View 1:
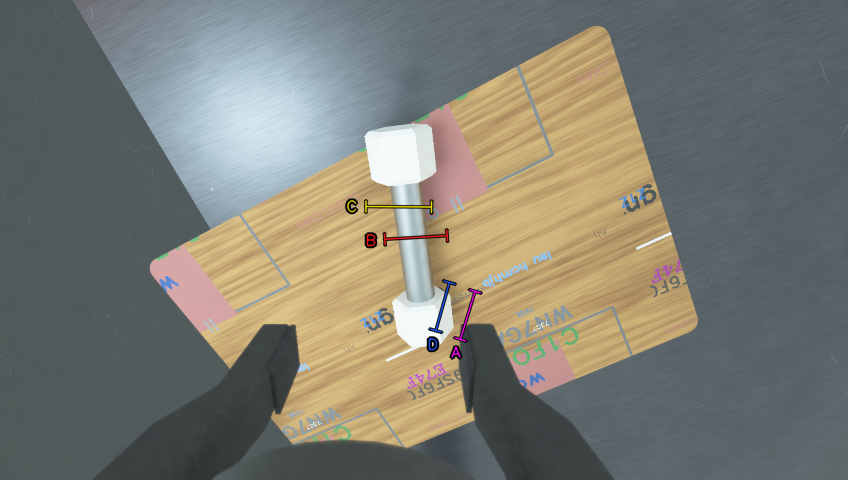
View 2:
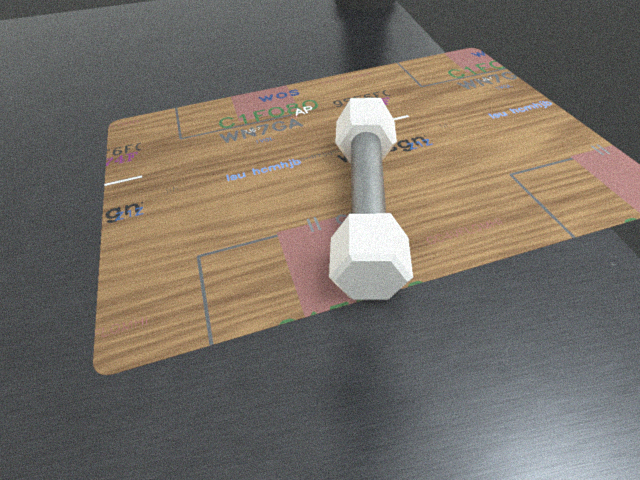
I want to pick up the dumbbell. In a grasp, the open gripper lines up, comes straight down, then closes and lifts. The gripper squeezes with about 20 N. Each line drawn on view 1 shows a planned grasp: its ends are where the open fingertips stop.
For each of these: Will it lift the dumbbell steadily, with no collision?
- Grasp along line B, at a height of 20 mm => Yes
